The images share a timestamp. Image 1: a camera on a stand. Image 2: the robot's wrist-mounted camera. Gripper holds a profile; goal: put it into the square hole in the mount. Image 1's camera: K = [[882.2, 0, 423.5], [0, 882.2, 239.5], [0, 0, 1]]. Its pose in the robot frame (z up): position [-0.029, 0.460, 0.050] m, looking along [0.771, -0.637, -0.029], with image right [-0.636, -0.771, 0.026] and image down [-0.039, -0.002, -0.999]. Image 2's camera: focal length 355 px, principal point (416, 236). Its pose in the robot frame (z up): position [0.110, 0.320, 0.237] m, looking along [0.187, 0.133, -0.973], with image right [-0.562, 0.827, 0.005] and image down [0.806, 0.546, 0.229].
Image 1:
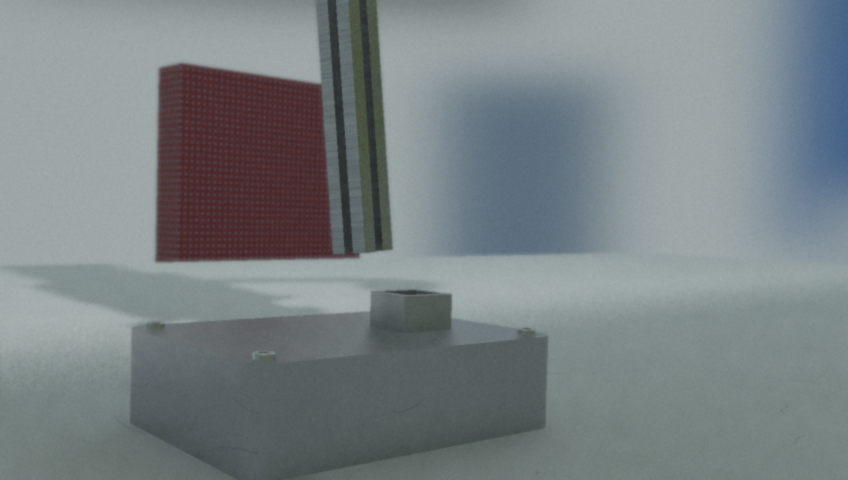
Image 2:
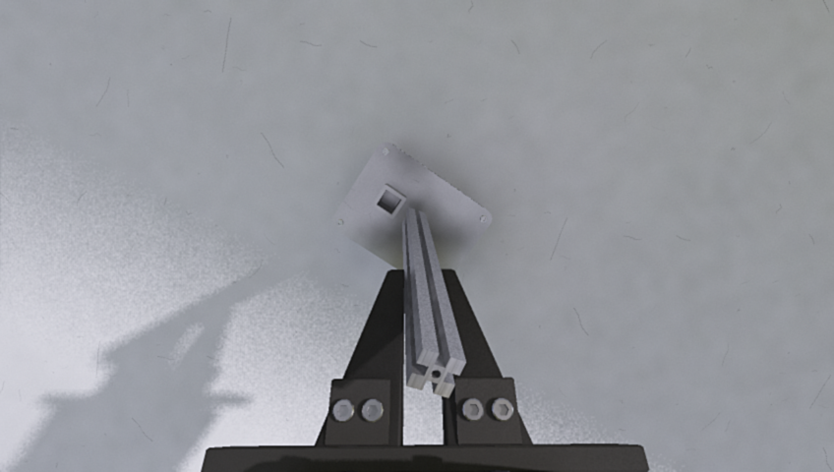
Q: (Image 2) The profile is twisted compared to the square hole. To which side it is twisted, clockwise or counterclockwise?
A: Counterclockwise

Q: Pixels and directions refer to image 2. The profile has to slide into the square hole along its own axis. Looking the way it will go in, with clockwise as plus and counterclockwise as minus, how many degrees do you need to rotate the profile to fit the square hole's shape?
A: +14°

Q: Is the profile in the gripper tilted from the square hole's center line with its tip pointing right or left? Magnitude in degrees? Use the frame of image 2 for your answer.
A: left, 2°

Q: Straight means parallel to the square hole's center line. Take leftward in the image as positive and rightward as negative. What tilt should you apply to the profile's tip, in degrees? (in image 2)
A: -2°

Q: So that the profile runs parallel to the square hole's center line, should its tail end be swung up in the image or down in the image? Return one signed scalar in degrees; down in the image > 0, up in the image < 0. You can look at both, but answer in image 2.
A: -5

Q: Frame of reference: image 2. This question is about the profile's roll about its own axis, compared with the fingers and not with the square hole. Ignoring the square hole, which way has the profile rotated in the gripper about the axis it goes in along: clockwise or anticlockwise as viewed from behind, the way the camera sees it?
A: clockwise

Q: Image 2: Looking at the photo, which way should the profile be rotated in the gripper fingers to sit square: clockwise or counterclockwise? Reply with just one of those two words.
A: counterclockwise

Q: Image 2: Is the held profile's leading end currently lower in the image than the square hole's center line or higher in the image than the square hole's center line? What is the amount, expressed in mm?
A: lower, 7.7 mm
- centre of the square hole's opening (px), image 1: (411, 292)
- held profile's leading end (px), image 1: (363, 251)
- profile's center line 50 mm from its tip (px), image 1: (348, 37)
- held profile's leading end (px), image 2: (413, 218)
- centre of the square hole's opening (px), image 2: (389, 202)
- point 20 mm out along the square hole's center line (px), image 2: (386, 207)
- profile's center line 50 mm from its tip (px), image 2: (418, 248)
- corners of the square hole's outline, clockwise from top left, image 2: (386, 189), (401, 199), (391, 214), (376, 204)
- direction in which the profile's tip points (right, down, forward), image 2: [-0.05, -0.31, 0.95]
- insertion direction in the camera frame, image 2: [-0.01, -0.23, 0.97]
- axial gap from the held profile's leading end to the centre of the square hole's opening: 10.3 mm
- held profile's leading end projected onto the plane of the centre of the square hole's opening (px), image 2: (413, 215)
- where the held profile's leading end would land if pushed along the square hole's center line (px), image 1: (362, 295)

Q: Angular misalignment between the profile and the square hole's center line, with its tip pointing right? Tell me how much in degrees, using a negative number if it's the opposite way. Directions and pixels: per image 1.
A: 5

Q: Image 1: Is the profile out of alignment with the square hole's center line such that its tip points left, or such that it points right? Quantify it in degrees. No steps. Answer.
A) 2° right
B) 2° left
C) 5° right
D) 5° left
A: C
